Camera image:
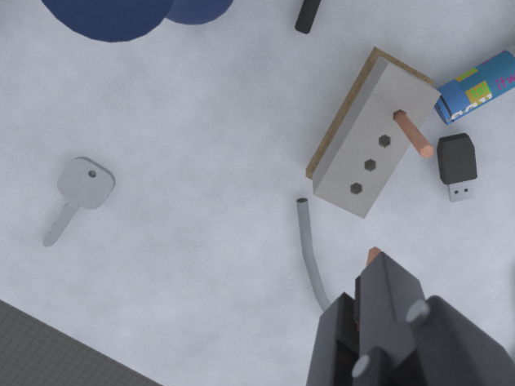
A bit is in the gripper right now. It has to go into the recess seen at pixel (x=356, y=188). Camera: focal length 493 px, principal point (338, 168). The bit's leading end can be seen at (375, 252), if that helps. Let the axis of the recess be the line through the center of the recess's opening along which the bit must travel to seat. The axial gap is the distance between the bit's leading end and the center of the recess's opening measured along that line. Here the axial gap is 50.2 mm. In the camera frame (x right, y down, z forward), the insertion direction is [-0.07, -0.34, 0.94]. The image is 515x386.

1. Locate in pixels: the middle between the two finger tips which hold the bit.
(368, 300)
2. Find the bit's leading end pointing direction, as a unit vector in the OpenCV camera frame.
[0.12, -0.16, 0.98]
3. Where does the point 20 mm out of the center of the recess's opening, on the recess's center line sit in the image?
(361, 206)
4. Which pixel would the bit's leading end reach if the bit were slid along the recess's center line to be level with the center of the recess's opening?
(360, 198)
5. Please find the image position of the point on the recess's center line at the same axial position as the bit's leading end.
(370, 240)
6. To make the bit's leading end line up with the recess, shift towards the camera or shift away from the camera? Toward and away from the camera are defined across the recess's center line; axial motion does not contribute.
towards
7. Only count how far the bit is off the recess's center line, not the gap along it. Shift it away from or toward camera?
Toward
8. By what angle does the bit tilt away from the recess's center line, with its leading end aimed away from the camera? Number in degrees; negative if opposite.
13
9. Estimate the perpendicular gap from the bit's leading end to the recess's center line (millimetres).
5.4 mm
